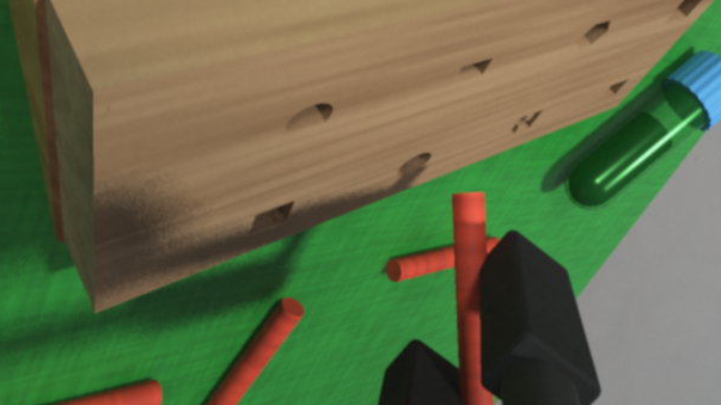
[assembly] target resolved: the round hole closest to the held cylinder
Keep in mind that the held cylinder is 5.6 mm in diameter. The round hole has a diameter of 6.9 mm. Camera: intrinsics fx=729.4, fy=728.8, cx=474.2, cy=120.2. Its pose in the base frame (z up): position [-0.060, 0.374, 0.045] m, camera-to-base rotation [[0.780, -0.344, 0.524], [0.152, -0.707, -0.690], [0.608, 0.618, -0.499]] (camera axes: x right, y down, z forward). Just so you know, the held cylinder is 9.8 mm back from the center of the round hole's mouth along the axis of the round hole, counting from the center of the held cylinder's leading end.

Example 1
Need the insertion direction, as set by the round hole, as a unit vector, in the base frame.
[0.03, 0.25, -0.97]

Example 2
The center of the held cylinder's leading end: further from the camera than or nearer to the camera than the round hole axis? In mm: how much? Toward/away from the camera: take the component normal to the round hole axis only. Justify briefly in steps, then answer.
Leading end at [468, 192], round hole at [414, 164]
Gap along the axis ≈ 9.8 mm
Pushed straight in, it lands at [438, 147]
Its miss has a component of 1.4 px nearer to the camera
Scale that way ≈ 1.81 px/mm
Offset = 1.4 / 1.81 = 0.8 mm
So: 0.8 mm nearer

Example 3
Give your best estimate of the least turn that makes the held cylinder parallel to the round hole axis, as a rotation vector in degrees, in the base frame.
[-26, 20, 5]

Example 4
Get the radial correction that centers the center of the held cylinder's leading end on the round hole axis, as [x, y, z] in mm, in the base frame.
[-4.3, -3.0, -0.9]

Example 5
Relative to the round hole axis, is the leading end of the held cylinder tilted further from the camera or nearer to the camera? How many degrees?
15 degrees nearer

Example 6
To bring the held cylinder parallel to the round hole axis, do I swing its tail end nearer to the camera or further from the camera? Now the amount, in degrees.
15 degrees nearer

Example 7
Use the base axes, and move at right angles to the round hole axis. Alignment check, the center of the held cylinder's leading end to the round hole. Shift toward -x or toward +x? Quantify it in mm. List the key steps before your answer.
Move to the right ≈ -5.2 mm, along [0.88, 0.45, 0.14]
Move further from the camera ≈ 0.8 mm, along [0.47, -0.86, -0.21]
x: -5.2 × 0.88 + 0.8 × 0.47 = -4.2 mm
So: 4.2 mm -x

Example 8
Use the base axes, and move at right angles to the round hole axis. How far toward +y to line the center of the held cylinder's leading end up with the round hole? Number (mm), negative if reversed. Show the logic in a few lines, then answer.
Move to the right ≈ -5.2 mm, along [0.88, 0.45, 0.14]
Move further from the camera ≈ 0.8 mm, along [0.47, -0.86, -0.21]
y: -5.2 × 0.45 + 0.8 × -0.86 = -3.0 mm
So: -3.0

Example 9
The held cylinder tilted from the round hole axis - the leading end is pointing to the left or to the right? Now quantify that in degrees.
30 degrees right

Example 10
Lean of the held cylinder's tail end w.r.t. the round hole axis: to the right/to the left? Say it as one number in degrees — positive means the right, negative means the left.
-30

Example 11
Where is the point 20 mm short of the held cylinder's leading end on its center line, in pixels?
[473, 312]

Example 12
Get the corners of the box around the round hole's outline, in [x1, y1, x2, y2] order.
[397, 152, 431, 175]

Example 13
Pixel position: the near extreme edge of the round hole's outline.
[410, 159]

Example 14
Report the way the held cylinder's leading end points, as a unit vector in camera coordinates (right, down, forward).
[-0.04, -0.99, 0.10]
